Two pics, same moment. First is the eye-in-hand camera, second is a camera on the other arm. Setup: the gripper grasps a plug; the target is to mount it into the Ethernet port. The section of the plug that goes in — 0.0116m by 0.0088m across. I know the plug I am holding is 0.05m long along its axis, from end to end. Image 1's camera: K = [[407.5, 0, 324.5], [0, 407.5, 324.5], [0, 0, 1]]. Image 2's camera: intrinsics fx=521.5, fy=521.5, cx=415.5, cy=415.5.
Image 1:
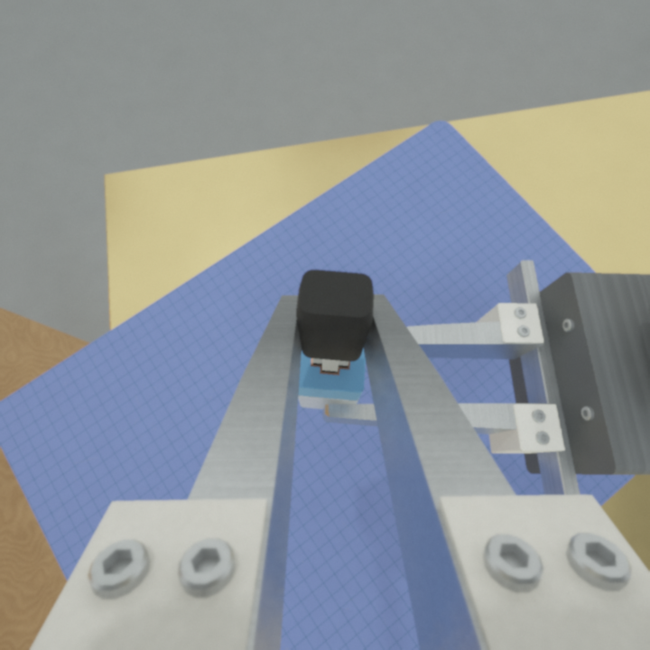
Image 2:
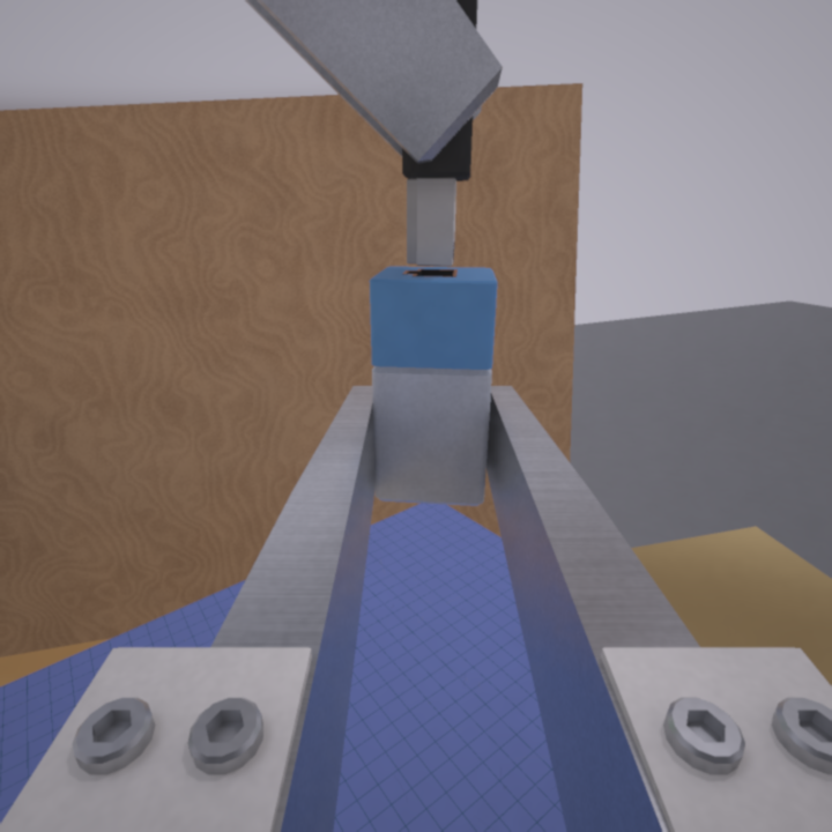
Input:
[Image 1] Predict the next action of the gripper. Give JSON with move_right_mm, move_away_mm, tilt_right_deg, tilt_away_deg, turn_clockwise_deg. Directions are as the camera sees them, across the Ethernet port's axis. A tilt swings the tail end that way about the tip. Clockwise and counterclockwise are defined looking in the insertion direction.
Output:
{"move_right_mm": 0.0, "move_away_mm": 0.0, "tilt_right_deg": 0, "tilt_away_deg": 0, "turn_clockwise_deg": 0}
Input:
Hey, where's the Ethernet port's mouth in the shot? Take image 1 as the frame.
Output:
[331, 356]
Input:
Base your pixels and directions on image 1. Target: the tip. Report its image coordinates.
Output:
[331, 354]
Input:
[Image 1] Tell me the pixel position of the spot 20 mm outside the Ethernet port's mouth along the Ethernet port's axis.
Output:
[332, 338]
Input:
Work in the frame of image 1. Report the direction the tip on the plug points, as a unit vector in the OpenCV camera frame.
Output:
[-0.01, 0.34, 0.94]
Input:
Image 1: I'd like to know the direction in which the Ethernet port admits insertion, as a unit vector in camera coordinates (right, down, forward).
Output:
[-0.01, 0.34, 0.94]
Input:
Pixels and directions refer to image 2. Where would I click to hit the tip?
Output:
[436, 263]
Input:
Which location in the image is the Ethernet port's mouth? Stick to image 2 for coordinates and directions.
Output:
[436, 272]
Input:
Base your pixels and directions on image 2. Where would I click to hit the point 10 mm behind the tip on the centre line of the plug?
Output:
[437, 208]
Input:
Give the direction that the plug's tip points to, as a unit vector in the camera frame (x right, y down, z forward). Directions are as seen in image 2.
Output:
[-0.01, 0.93, 0.37]
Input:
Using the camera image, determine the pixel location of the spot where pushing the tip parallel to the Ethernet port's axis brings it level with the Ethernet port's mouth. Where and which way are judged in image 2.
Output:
[436, 272]
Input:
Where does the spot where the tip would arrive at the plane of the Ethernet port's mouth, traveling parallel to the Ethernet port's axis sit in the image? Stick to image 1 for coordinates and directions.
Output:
[331, 356]
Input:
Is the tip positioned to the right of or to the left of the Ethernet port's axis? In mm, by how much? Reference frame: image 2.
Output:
0.0 mm
